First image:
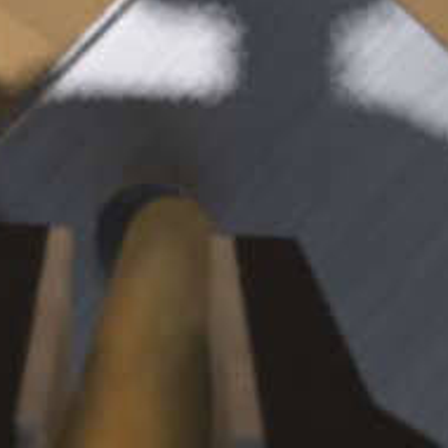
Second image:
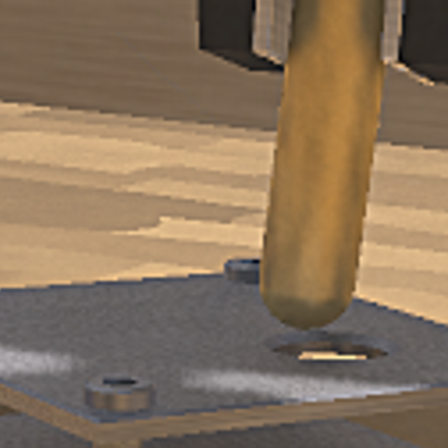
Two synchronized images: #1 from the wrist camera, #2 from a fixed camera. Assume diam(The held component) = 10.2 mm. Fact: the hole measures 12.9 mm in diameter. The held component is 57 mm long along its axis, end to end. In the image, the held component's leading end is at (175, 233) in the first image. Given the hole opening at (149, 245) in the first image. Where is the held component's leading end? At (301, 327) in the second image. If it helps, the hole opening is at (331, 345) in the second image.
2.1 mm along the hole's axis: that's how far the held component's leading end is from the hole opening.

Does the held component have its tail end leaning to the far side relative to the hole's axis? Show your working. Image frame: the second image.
If it were straight, the held component would be seen about 79° from end-on
It's seen about 75° from end-on
Its tail end leans 79 - 75 = 4° to the near side, so its tip points to the far side
Final answer: No
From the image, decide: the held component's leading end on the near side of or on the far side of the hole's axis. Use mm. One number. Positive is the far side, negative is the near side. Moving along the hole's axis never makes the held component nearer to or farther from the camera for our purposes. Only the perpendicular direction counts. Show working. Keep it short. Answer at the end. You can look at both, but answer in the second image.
The second image: tip at (301, 327), hole at (331, 345)
The first image: tip at (175, 233), hole at (149, 245)
Let g be the gap along the axis, d the offset away from the second image's camera, and s the offset to the right in the second image
s ≈ -3.3 mm
In the second image it looks 1.8 mm out along the axis: 0.98 g + 0.2 d = 1.8
In the first image it looks -1.2 mm out along the axis: 0.38 g + 0.91 d + 0.17 s = -1.2
Solving: g = 2.2 mm, d = -1.6 mm
Final answer: -1.6
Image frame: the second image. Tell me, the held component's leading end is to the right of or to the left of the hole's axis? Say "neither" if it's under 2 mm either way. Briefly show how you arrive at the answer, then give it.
Tip at (301, 327), hole at (331, 345)
Gap along the axis ≈ 2.1 mm
Pushed straight in, it lands at (300, 347)
Its miss has a component of 31.0 px left
Scale that way ≈ 9.44 px/mm
Offset = 31.0 / 9.44 = 3.3 mm
Final answer: Left
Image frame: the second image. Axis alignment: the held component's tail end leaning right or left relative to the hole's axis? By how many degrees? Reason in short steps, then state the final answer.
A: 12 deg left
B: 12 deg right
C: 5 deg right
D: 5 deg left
Tip at (301, 327)
30 mm back along its center line: (338, 44)
If it were straight, that would be at (312, 39)
The difference has a component of 26.7 px right
At about 9.79 px/mm, that's 26.7 / 9.79 = 2.7 mm
Its tail end leans asin(2.7 / 30) = 5° that way, so its tip points left
Final answer: C
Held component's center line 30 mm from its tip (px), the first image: (149, 371)
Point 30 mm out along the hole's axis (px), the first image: (151, 406)
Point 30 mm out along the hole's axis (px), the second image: (343, 59)
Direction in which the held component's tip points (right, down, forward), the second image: [-0.14, 0.93, 0.35]
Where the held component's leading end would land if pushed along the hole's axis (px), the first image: (174, 225)
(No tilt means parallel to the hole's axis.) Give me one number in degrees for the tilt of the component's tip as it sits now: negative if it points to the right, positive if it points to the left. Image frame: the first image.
-6°
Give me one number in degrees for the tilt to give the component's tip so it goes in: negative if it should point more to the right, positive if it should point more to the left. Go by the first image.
+6°
